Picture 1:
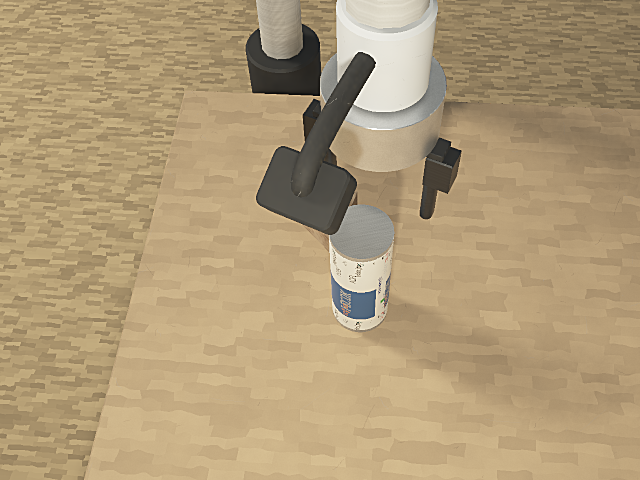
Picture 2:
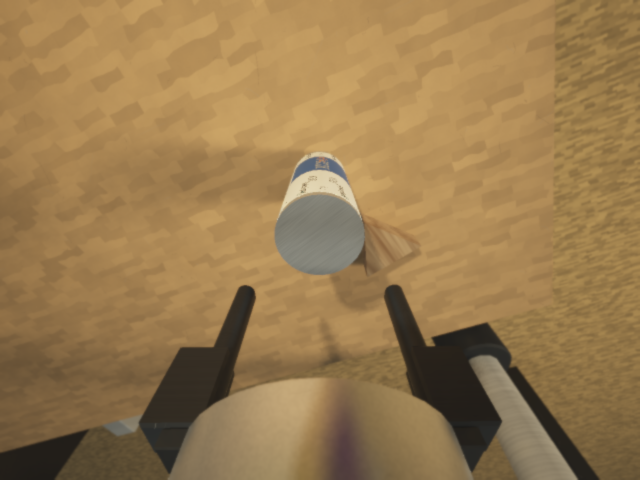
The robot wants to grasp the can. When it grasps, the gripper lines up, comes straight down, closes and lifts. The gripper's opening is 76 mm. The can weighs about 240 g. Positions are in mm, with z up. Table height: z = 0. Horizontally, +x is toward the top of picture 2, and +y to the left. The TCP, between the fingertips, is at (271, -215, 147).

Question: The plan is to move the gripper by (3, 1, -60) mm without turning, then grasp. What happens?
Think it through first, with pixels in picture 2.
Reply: Open fingertips: (270, 241) and (366, 240)
Their height above the table: 88 mm
Way in: clear.
The fingers overlap it by 46 mm from their tips.
They meet a corner or a slope.
That's too steep for friction to hold.
Answer: It slips out as the fingers close.

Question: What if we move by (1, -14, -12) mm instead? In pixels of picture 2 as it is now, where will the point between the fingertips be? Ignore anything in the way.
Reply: (342, 278)

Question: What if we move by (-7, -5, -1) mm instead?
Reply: (327, 300)

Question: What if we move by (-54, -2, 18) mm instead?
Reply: (323, 378)

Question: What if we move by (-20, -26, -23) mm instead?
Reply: (356, 293)
